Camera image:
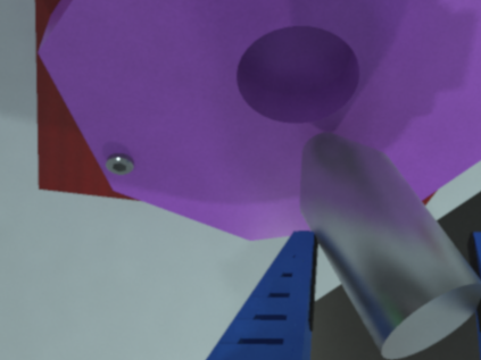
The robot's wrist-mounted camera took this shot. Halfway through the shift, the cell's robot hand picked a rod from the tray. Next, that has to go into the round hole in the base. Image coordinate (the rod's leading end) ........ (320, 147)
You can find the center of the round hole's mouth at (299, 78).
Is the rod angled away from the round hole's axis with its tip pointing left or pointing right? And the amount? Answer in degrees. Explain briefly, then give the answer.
Tip at (320, 147)
50 mm back along its center line: (434, 321)
If it were straight, that would be at (351, 346)
The difference has a component of 86.9 px right
At about 5.41 px/mm, that's 86.9 / 5.41 = 16.1 mm
Its back end leans asin(16.1 / 50) = 19° that way, so its tip points left
So: left, 19°

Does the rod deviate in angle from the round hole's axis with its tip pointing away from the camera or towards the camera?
towards

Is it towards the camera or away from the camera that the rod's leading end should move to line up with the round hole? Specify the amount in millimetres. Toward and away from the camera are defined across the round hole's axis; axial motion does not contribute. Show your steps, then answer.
Tip at (320, 147), round hole at (299, 78)
Gap along the axis ≈ 3.3 mm
Pushed straight in, it lands at (318, 137)
Its miss has a component of 60.8 px away from the camera
Scale that way ≈ 3.26 px/mm
Offset = 60.8 / 3.26 = 18.7 mm
So: towards, 18.7 mm

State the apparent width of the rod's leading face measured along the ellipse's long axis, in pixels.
40 px

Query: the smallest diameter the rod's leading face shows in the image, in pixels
25 px

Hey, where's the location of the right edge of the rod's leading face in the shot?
(338, 140)

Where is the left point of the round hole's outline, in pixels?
(237, 86)

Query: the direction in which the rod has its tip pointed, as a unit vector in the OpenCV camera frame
[-0.47, -0.69, 0.54]

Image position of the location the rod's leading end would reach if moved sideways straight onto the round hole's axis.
(300, 88)
